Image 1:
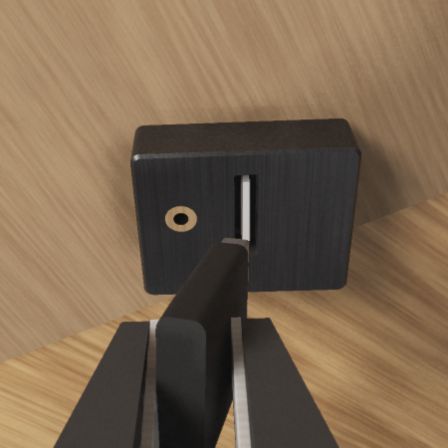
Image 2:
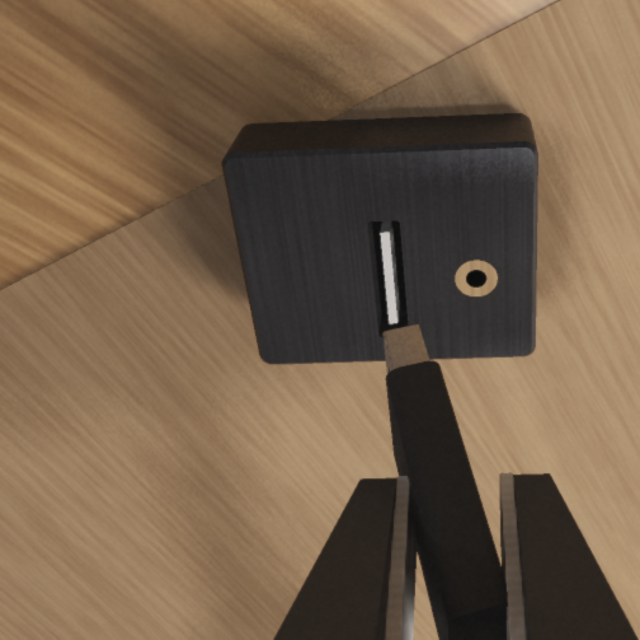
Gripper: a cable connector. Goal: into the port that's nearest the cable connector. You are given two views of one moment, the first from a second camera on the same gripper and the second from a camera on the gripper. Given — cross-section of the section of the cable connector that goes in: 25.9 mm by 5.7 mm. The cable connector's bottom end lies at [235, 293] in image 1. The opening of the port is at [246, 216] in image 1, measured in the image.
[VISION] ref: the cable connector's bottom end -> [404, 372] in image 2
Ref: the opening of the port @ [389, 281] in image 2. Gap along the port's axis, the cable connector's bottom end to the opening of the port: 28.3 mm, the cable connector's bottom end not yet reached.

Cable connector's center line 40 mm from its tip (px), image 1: [186, 390]
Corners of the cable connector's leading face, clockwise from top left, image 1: [223, 237], [249, 239], [246, 348], [221, 345]
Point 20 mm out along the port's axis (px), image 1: [252, 269]
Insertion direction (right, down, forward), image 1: [0.00, -0.54, 0.84]
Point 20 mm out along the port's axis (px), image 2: [381, 341]
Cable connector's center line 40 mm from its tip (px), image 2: [470, 616]
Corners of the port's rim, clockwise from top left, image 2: [366, 221], [399, 220], [409, 336], [379, 337]
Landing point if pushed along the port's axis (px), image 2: [411, 282]
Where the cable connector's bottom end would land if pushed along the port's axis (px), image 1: [229, 216]
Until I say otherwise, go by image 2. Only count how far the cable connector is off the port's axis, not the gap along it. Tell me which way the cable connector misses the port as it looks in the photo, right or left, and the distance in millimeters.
Right, 4.4 millimeters
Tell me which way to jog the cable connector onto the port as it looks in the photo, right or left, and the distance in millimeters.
Left, 4.4 millimeters
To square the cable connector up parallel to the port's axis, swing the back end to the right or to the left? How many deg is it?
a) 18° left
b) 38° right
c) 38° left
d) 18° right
a
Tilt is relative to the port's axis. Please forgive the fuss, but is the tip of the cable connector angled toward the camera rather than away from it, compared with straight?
Yes
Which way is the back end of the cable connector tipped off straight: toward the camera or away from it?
The back end is tipped away from the camera.
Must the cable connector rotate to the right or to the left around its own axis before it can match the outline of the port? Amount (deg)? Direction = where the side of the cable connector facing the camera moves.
0°
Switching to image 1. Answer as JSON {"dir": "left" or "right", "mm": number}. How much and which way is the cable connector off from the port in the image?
{"dir": "left", "mm": 4.3}
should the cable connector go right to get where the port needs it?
yes
